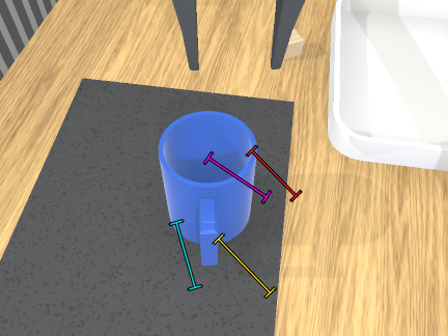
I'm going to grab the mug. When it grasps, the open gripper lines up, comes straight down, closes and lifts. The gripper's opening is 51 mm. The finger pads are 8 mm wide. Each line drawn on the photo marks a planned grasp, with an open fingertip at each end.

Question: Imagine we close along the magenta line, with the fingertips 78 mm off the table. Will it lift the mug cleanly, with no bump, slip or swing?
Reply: Yes
